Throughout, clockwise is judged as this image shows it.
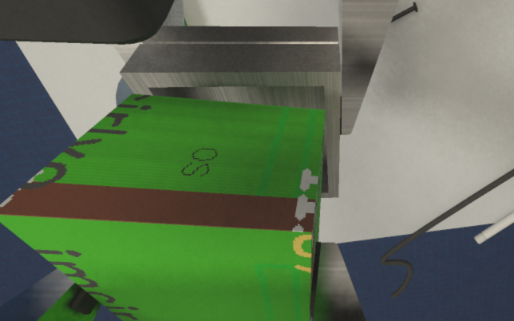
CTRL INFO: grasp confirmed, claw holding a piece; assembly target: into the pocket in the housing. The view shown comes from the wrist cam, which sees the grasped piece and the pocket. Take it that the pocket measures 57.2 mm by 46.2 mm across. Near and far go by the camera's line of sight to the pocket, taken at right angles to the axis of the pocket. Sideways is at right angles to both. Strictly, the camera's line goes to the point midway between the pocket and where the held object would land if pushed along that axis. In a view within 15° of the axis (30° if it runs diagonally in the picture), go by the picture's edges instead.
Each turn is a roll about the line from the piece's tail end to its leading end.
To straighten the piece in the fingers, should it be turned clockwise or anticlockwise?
anticlockwise
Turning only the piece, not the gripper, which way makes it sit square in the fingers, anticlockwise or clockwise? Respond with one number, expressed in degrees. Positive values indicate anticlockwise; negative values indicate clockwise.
4
